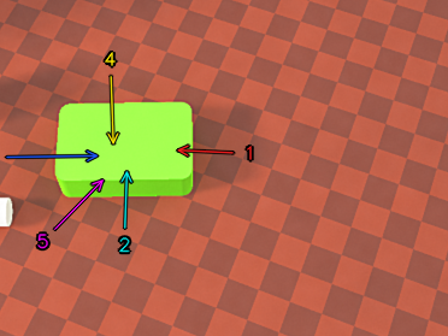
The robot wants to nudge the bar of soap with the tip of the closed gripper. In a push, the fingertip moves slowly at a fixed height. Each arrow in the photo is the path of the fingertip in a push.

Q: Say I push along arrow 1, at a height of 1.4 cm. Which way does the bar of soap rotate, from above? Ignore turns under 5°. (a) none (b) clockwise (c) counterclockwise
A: a
